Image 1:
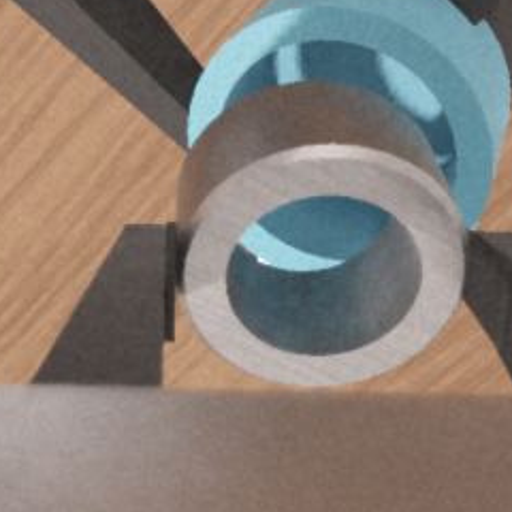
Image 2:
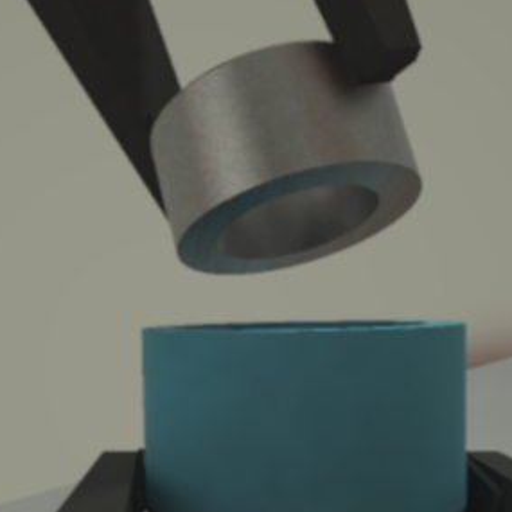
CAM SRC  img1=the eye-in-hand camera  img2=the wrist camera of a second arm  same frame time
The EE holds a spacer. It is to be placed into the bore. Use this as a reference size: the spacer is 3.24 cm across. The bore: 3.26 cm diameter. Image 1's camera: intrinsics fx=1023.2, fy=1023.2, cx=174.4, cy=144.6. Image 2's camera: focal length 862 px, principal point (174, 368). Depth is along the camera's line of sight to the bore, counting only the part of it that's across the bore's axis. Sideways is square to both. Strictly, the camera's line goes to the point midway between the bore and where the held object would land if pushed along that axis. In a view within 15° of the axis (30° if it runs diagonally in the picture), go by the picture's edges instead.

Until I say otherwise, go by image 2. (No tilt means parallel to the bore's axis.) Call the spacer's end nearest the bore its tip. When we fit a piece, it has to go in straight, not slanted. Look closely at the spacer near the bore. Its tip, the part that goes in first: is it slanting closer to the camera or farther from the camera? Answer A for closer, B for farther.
A
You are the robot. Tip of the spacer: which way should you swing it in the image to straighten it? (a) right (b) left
b
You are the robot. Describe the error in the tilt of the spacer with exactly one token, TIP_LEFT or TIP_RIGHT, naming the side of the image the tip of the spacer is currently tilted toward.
TIP_RIGHT
